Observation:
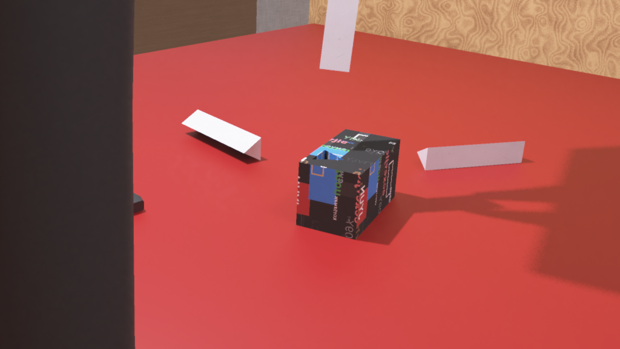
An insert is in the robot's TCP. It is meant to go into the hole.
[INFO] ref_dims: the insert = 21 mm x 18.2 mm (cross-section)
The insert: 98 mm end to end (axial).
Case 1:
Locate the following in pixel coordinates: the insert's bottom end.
[333, 69]
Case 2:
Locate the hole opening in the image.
[326, 156]
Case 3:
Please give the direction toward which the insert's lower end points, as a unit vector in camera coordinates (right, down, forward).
[-0.12, 0.97, 0.21]
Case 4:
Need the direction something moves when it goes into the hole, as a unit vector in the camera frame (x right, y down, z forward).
[-0.05, 0.93, 0.37]
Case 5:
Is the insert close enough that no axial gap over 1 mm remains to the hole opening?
No
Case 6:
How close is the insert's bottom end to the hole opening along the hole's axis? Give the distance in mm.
56.3 mm
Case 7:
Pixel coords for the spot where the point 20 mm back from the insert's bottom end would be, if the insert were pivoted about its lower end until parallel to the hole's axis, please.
[334, 41]
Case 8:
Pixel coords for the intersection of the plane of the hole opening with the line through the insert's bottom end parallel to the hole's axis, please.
[328, 145]
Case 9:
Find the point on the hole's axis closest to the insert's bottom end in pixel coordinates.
[331, 77]
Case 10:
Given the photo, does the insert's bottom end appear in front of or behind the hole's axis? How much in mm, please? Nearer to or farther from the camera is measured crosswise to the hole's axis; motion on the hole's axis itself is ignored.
23.7 mm behind
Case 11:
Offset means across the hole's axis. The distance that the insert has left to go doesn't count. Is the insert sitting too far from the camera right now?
Yes
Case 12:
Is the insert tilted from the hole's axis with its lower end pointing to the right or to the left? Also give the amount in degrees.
3.9° left
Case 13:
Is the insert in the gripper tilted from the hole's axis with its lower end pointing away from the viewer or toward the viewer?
Toward
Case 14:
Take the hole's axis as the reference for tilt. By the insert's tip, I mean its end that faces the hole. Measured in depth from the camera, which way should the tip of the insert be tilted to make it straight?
Away from the camera
